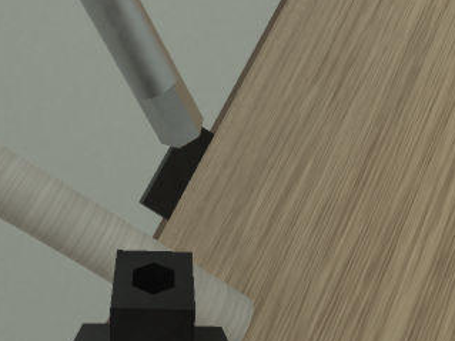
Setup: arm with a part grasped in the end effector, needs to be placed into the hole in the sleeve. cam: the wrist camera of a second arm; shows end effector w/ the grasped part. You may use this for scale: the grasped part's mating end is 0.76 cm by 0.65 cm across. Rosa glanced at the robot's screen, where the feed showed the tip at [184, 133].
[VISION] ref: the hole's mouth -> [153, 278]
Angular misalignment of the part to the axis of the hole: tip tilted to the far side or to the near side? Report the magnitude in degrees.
10° to the far side

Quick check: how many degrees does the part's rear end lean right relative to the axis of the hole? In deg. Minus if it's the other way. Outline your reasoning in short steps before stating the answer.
Tip at [184, 133]
20 mm back along its center line: [126, 28]
If it were straight, that would be at [188, 9]
The difference has a component of 61.4 px left
At about 6.81 px/mm, that's 61.4 / 6.81 = 9.0 mm
Its rear end leans asin(9.0 / 20) = 27° that way, so its tip points right
Final answer: -27

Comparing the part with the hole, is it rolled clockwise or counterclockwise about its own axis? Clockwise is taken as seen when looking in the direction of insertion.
Clockwise

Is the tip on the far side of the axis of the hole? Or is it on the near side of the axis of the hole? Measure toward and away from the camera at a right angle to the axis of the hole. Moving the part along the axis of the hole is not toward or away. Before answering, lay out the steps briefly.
Tip at [184, 133], hole at [153, 278]
Gap along the axis ≈ 27.6 mm
Pushed straight in, it lands at [178, 289]
Its miss has a component of 10.7 px to the near side
Scale that way ≈ 4.07 px/mm
Offset = 10.7 / 4.07 = 2.6 mm
Final answer: Near side
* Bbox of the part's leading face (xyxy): [166, 120, 201, 147]
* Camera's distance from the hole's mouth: 12.4 cm
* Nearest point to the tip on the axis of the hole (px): [158, 125]
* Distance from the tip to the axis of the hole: 4.9 mm
